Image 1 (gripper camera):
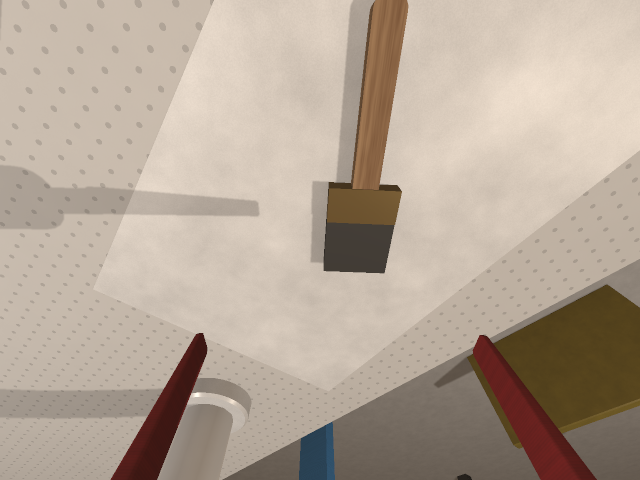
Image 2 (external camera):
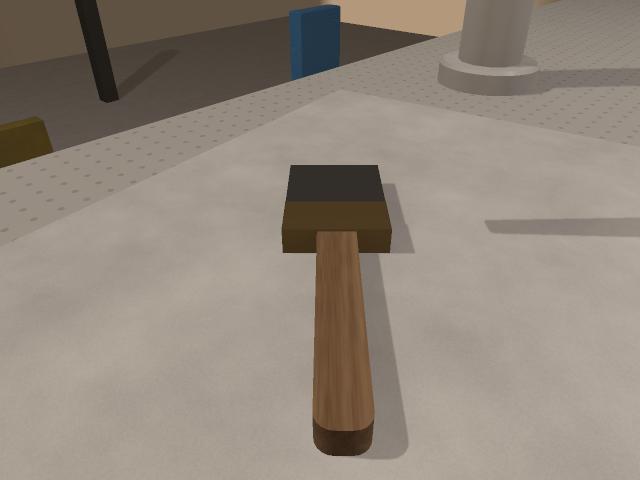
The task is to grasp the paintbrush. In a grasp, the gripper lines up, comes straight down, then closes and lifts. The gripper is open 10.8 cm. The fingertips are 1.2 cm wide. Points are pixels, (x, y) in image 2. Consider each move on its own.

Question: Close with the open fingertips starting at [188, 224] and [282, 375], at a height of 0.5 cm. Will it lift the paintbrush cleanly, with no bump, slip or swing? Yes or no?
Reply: No

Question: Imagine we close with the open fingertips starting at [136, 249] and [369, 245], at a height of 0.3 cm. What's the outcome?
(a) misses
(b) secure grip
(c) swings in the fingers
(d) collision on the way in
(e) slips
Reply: d

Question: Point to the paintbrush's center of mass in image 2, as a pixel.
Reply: [336, 238]

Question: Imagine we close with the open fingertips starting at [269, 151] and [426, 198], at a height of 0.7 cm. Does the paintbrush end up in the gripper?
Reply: No

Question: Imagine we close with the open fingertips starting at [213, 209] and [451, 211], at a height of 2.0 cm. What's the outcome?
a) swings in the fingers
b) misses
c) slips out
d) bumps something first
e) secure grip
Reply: b

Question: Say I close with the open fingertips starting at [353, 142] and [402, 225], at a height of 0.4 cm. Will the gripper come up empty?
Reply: Yes

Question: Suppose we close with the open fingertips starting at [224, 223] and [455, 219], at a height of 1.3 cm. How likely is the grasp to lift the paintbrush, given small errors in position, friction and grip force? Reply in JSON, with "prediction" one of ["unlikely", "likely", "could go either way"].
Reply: {"prediction": "could go either way"}
